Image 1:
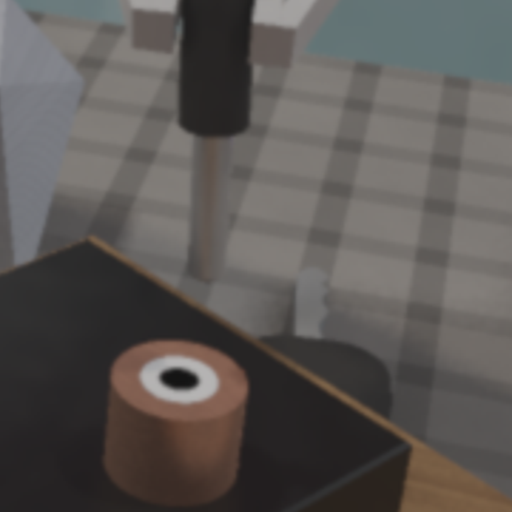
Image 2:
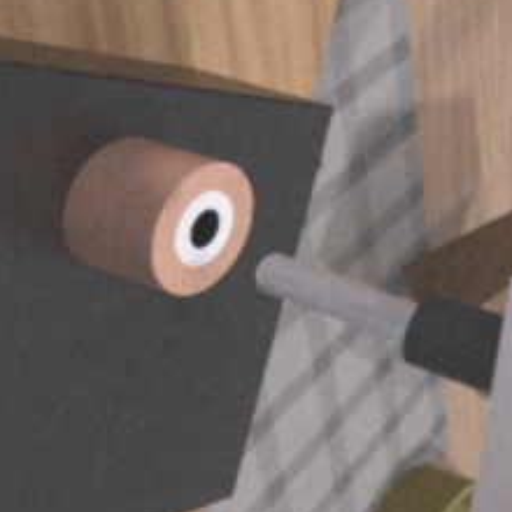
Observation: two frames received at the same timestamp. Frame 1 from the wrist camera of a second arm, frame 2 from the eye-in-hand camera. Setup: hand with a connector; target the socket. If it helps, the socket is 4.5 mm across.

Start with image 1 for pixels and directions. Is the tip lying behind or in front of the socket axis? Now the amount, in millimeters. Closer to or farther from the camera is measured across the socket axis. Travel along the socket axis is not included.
3.7 mm behind

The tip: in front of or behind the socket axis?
Behind

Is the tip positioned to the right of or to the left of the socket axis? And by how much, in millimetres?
1.6 mm right

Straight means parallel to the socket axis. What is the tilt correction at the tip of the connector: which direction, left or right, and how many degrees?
Left, 3°

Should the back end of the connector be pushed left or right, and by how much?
Right, 3°
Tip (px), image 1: (206, 275)
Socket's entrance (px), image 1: (179, 379)
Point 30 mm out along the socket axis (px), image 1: (207, 128)
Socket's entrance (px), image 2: (204, 228)
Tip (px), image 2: (264, 270)
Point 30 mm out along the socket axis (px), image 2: (453, 307)
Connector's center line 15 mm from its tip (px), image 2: (396, 317)
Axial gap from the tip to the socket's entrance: 11.0 mm
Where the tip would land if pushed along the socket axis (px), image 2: (175, 241)
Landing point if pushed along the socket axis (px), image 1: (196, 361)

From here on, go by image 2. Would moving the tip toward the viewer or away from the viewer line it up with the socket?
Away

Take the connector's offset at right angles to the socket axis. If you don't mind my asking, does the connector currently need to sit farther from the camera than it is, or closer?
farther

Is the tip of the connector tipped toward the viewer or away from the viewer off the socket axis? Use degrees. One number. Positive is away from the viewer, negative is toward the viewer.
-3

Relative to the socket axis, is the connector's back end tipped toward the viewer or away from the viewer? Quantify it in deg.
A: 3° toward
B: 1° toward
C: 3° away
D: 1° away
C
